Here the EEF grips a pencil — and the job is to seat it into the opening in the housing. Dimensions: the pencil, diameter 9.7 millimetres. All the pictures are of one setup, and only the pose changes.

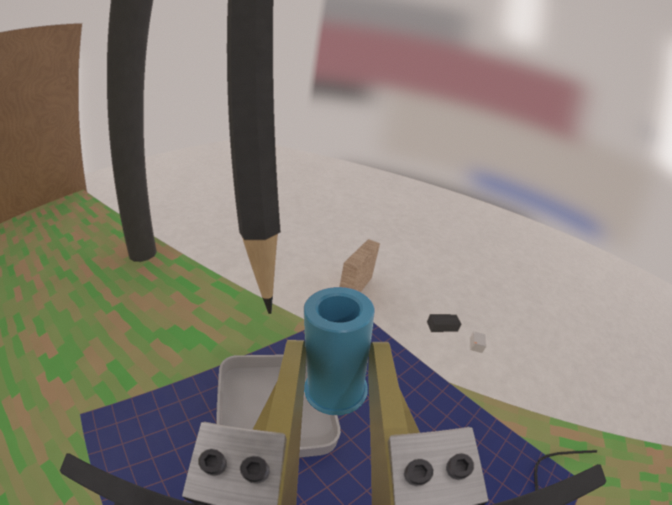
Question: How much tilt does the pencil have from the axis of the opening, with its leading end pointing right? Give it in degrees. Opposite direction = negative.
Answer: +1
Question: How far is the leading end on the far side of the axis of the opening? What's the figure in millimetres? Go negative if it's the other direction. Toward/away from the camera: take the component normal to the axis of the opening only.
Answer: -2.5
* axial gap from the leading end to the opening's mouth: 1.0 mm

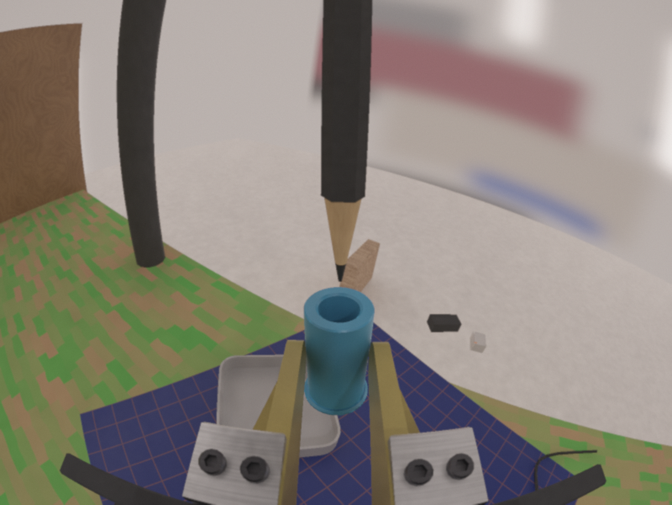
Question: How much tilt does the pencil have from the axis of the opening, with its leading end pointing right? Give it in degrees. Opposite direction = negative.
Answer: 0
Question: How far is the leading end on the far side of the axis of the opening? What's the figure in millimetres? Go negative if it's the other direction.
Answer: 0.0
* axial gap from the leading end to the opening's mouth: 8.4 mm

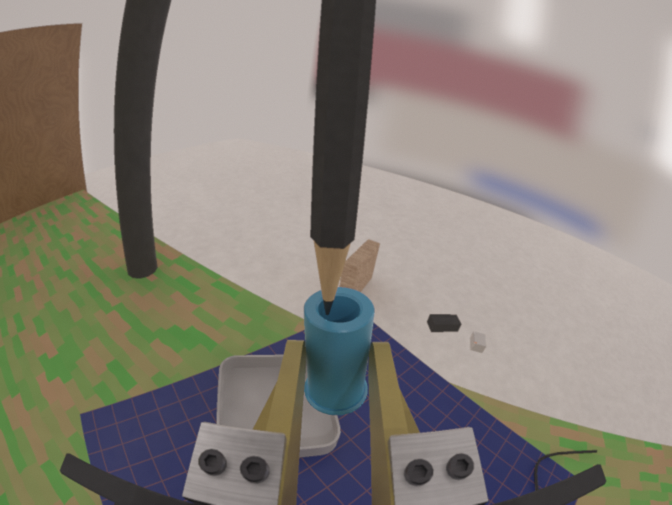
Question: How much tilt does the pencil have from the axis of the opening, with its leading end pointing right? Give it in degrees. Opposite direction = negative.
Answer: -3
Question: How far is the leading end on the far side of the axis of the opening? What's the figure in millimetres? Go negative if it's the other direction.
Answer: -3.3
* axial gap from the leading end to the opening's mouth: 0.2 mm

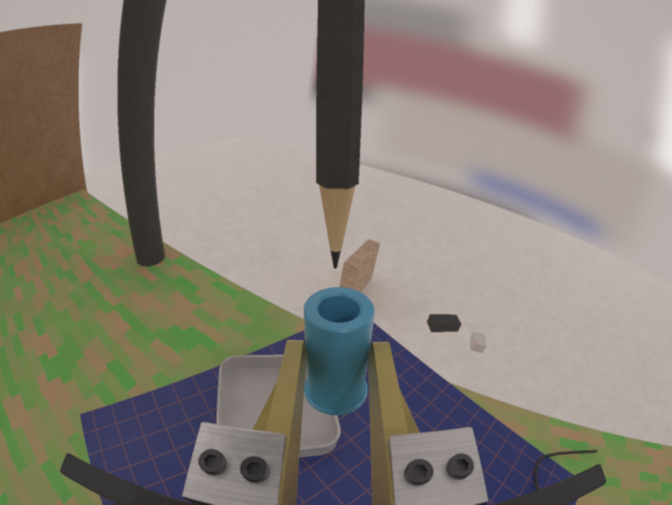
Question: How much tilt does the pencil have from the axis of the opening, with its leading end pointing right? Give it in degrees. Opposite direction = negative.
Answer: 0
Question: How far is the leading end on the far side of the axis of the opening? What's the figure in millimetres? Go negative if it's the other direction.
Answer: +2.9
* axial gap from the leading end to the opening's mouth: 10.4 mm

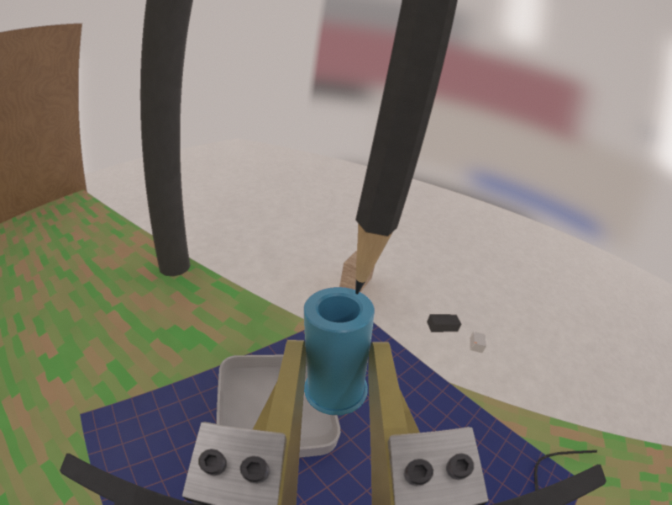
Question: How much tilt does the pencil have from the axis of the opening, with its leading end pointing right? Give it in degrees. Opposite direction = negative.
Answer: -8
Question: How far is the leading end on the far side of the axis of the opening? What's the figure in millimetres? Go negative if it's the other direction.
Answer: +2.4
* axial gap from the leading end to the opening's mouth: 3.0 mm

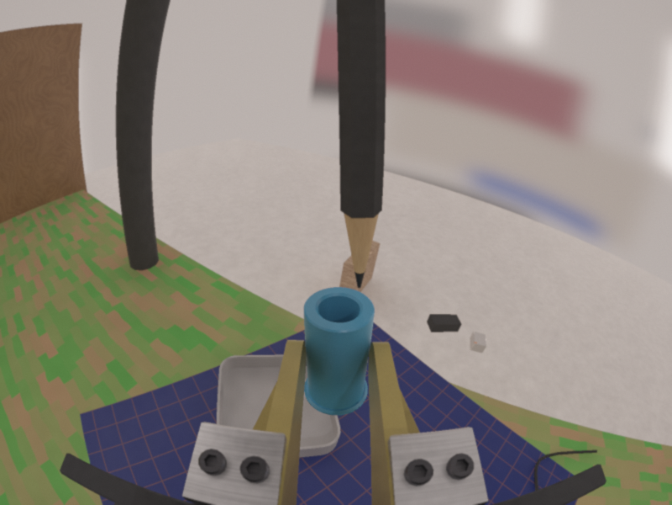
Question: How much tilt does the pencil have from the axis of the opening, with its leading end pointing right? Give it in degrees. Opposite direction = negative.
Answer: +2
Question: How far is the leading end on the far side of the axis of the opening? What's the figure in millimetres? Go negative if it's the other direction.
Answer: +3.6
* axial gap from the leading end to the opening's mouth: 4.3 mm

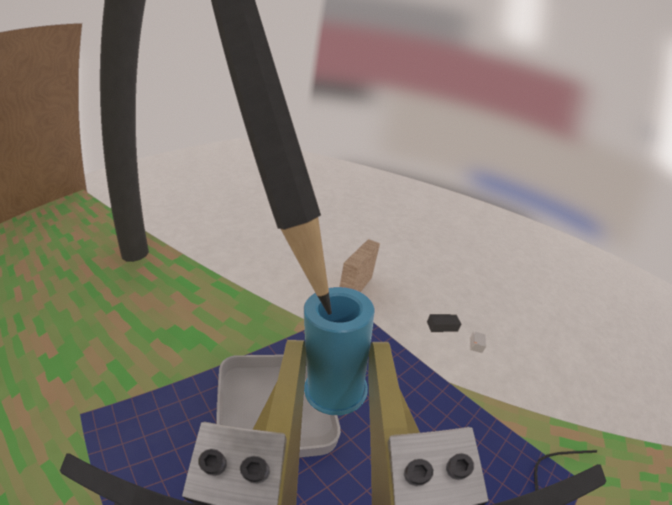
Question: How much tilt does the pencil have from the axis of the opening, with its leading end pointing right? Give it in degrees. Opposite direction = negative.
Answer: +18
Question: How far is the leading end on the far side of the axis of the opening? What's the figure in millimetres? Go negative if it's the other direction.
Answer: -9.9
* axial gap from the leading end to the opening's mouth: 5.9 mm

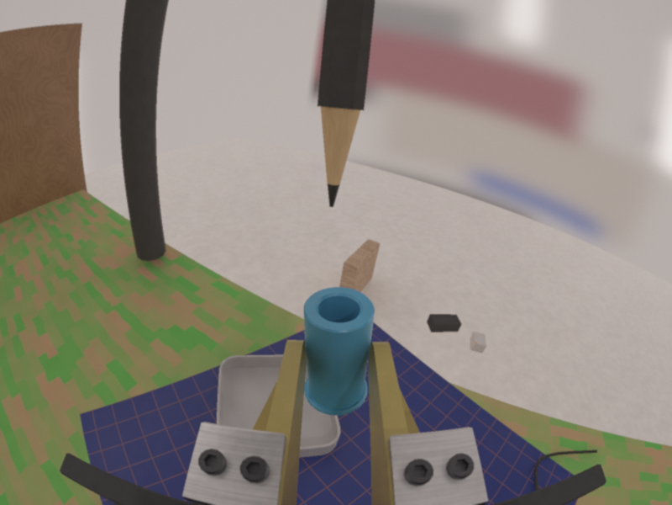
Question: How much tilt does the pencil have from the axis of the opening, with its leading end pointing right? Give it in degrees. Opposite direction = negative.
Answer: -4
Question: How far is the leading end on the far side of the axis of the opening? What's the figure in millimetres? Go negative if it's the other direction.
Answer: +1.8
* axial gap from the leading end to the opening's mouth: 27.3 mm
